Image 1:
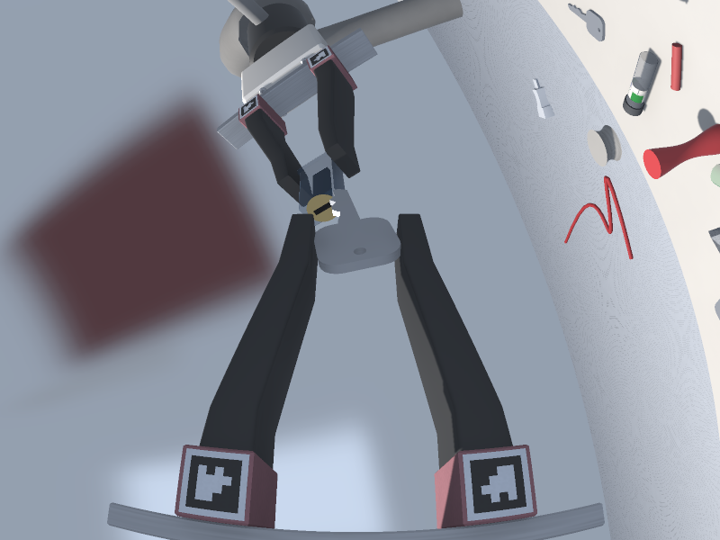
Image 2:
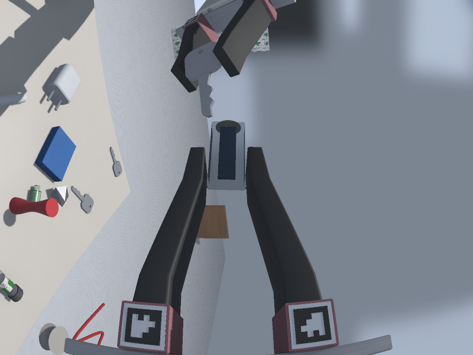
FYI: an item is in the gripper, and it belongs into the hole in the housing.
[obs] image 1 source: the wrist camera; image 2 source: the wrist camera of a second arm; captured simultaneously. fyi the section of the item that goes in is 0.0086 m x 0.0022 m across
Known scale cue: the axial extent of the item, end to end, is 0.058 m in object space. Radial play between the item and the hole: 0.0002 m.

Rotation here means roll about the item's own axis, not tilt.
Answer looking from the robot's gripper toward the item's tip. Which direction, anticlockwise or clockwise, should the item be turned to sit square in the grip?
Clockwise
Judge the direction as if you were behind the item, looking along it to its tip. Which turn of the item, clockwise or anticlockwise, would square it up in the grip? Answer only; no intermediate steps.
Clockwise
